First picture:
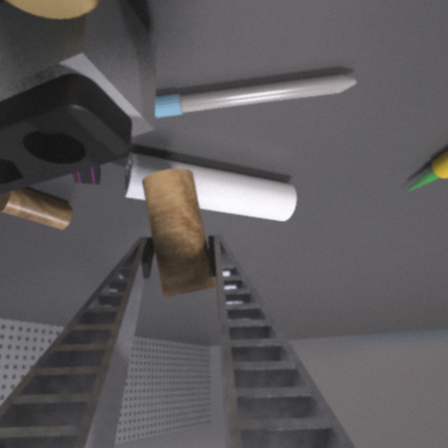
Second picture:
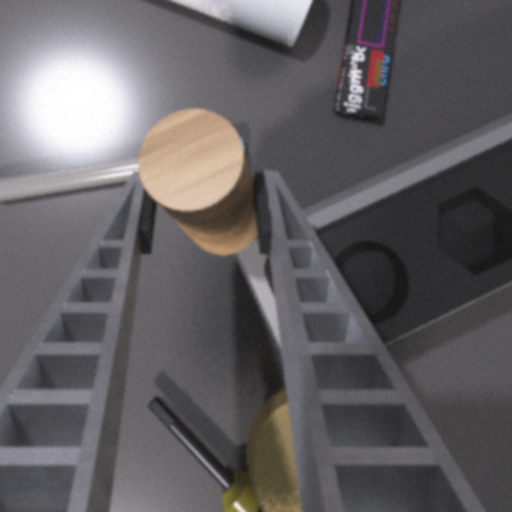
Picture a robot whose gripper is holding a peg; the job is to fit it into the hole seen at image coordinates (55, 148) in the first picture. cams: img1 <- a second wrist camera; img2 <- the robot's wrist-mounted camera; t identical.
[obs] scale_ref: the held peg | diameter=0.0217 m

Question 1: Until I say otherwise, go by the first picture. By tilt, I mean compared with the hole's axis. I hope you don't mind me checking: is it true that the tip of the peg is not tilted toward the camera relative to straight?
No
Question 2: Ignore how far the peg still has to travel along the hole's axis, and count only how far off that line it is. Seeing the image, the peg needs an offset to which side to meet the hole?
The left
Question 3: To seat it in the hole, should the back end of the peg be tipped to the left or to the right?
left
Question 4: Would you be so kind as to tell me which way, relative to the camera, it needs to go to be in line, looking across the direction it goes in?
Toward the camera
